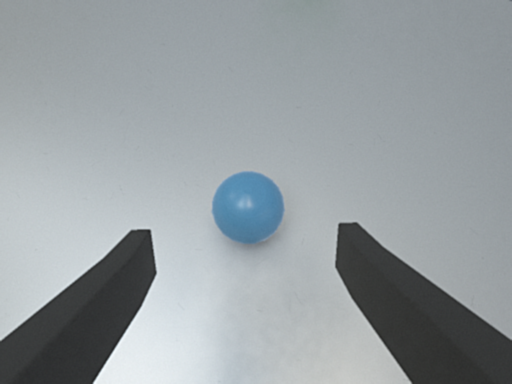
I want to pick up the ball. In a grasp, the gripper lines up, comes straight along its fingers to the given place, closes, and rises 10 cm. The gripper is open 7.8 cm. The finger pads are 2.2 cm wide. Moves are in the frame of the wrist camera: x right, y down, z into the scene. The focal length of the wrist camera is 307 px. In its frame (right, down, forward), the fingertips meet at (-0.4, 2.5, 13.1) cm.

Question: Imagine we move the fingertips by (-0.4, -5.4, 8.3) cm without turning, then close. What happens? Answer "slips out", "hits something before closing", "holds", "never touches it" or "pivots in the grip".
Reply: never touches it

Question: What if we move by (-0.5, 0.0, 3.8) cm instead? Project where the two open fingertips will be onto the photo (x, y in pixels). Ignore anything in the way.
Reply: (168, 238) and (309, 234)

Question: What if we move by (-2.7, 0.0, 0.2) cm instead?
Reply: (92, 251) and (273, 245)

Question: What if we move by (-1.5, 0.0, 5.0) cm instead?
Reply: (156, 235) and (288, 231)

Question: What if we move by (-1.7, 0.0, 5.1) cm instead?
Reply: (153, 235) and (285, 231)

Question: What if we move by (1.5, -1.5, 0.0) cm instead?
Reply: (188, 217) and (370, 211)

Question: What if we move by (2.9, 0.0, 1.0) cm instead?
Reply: (224, 248) and (392, 242)

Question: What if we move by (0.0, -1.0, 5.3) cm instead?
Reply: (183, 218) and (313, 214)

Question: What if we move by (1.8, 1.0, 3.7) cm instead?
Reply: (210, 256) and (351, 251)
